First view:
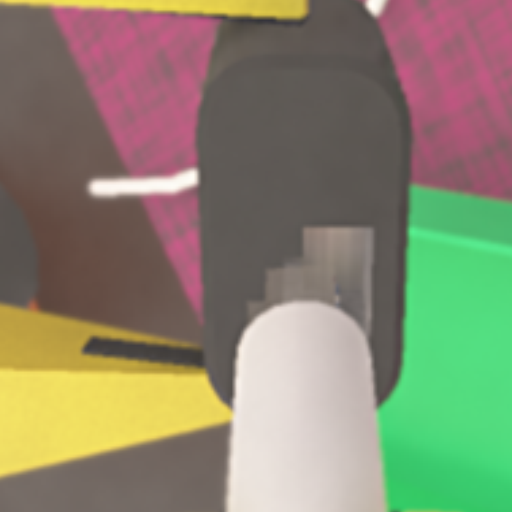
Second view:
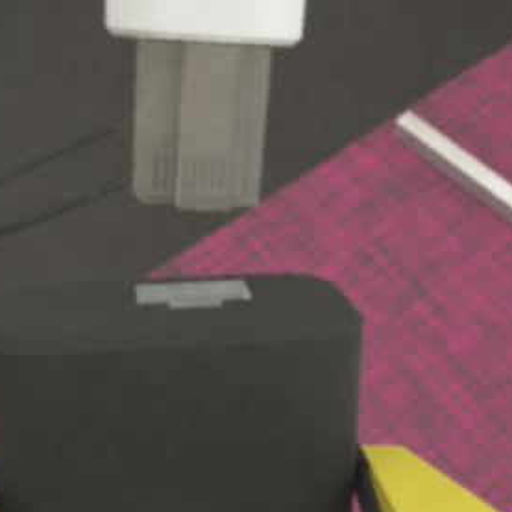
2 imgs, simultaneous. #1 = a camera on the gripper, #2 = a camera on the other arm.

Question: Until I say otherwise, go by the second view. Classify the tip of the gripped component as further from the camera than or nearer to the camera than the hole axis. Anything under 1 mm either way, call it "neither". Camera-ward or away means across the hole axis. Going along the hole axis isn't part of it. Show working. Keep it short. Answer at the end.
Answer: The second view: tip at x=194, y=200, hole at x=192, y=291
The first view: tip at x=306, y=319, hole at x=337, y=282
Let g be the gap along the axis, d the offset away from the second view's camera, and s the offset to the right in the second view
s ≈ 0.4 mm
In the second view it looks 9.0 mm out along the axis: 0.96 g + 0.27 d = 9.0
In the first view it looks -3.5 mm across the axis (right is positive): 0.98 d - 0.2 s = -3.5
Solving: g = 10.4 mm, d = -3.5 mm
Final answer: Nearer
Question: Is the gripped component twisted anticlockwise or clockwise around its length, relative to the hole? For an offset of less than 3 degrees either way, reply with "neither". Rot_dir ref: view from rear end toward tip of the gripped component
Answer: Anticlockwise
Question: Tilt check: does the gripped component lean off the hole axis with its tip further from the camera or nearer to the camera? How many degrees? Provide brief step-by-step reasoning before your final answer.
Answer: If it were straight, the gripped component would be seen about 79° from end-on
It's seen about 79° from end-on
Its rear end leans 79 - 79 = 0°
Final answer: 0 degrees
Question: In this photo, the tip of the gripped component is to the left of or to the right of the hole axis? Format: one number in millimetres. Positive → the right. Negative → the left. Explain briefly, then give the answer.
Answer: Tip at x=194, y=200, hole at x=192, y=291
Gap along the axis ≈ 10.4 mm
Pushed straight in, it lands at x=196, y=300
Its miss has a component of 4.1 px to the right
Scale that way ≈ 9.28 px/mm
Offset = 4.1 / 9.28 = 0.4 mm
Final answer: 0.4
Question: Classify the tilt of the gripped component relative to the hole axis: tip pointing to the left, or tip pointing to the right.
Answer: Left
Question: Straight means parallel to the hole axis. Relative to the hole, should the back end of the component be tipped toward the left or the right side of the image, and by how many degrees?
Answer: Toward the left side, 5 degrees
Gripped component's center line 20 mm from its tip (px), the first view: x=308, y=418
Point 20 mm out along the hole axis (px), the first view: x=345, y=354
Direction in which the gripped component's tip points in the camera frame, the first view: [-0.02, -0.57, 0.82]
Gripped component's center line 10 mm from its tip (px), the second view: x=200, y=95
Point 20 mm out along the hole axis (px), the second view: x=187, y=96
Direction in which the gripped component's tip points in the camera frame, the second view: [-0.06, 0.90, 0.43]
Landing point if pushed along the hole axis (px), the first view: x=304, y=284
